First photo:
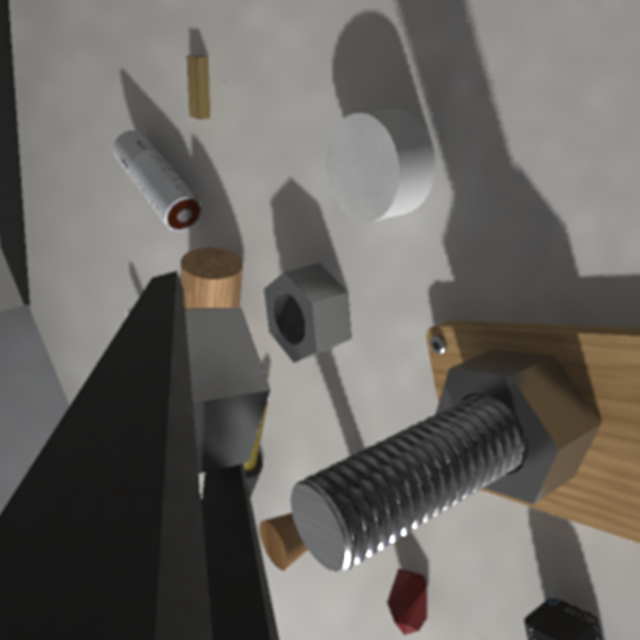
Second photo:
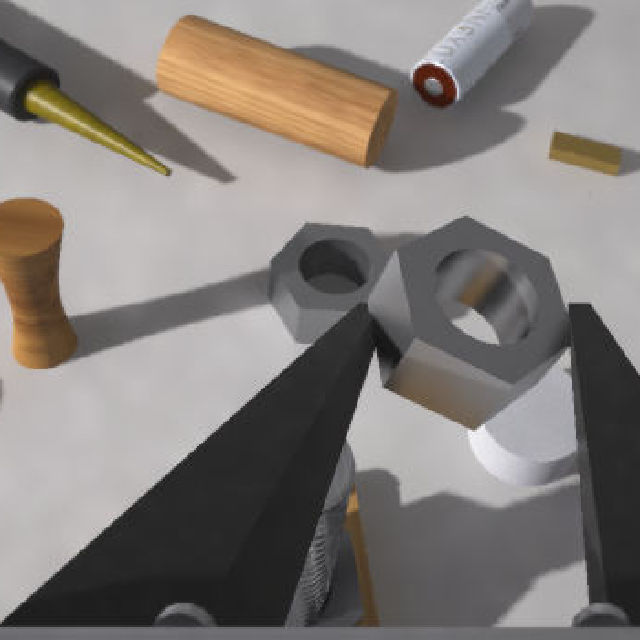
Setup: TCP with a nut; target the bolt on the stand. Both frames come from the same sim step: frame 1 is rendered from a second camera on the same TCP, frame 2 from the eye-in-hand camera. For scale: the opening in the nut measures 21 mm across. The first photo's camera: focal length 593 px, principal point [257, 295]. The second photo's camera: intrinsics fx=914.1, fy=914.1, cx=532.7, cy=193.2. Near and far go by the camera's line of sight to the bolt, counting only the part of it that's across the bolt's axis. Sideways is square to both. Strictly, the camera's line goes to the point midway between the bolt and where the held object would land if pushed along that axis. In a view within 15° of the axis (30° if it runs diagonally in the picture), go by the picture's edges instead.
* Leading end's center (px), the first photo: [223, 380]
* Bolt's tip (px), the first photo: [316, 527]
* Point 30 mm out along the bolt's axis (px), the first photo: [183, 599]
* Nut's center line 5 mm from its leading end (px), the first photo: [203, 383]
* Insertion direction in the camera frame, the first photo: [0.84, -0.24, 0.49]
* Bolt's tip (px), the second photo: [298, 463]
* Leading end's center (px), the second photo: [452, 344]
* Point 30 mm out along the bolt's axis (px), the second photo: [311, 366]
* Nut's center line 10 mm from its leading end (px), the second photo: [472, 315]
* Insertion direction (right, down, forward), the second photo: [-0.24, 0.69, 0.68]
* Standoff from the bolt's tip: 4.9 mm
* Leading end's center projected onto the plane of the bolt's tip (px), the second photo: [447, 358]
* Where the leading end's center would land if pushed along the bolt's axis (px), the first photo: [242, 373]

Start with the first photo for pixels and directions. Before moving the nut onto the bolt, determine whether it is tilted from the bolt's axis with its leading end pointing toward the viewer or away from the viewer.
Away

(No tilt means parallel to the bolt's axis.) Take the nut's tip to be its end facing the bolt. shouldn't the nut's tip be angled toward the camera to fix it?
yes

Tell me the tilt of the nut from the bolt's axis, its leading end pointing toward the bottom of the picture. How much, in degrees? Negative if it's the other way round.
+9

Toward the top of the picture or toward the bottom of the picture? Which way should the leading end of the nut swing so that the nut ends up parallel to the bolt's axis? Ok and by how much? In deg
Up, 9°

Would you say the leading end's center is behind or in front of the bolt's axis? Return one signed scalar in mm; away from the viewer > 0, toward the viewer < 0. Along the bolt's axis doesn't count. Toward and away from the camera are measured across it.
+3.9

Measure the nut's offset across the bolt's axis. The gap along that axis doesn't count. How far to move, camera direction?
3.9 mm toward the camera.

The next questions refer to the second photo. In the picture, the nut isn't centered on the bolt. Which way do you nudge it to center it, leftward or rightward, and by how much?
Leftward, 22.3 mm

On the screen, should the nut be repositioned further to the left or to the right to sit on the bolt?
It should be repositioned further to the left.
